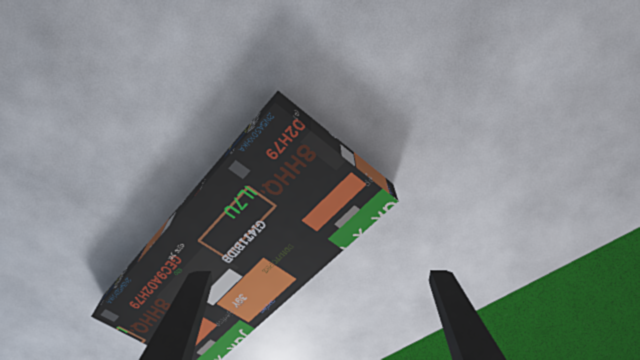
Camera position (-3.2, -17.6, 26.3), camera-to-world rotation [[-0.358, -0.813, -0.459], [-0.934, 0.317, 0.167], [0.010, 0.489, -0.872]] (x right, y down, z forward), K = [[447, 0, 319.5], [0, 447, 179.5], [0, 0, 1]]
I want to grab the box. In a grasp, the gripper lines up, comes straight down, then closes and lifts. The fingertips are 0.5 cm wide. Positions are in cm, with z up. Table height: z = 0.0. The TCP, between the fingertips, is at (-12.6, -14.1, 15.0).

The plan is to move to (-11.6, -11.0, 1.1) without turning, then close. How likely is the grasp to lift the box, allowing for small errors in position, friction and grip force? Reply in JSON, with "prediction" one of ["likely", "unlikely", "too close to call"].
{"prediction": "unlikely"}

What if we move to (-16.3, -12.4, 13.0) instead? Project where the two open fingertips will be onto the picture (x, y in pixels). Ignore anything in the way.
(226, 321) and (400, 320)

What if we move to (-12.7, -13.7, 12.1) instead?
(219, 232) and (403, 231)

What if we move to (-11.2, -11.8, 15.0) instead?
(128, 267) and (350, 266)
